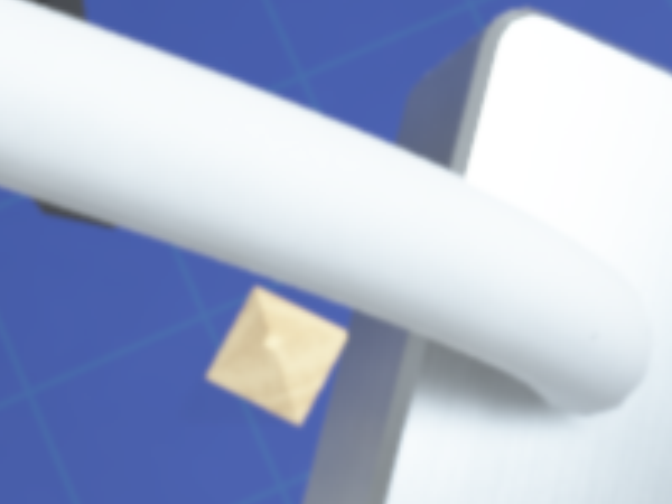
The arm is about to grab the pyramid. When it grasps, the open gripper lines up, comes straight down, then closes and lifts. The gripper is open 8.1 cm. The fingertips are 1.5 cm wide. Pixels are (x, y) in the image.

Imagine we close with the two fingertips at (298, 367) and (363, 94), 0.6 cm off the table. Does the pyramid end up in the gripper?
No
